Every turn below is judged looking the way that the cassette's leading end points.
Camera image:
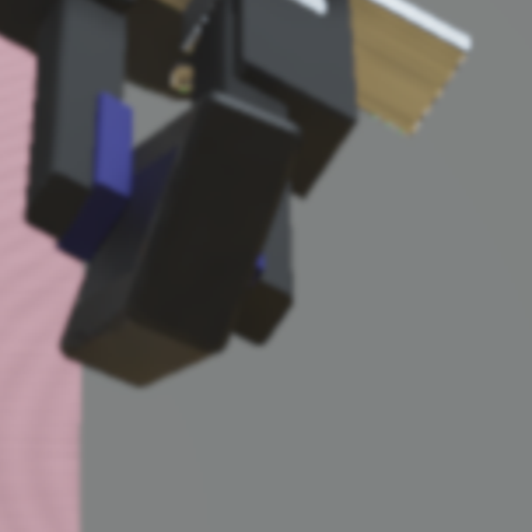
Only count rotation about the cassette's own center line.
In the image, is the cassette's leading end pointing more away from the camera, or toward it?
Toward
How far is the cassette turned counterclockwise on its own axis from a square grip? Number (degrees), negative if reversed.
-4.6
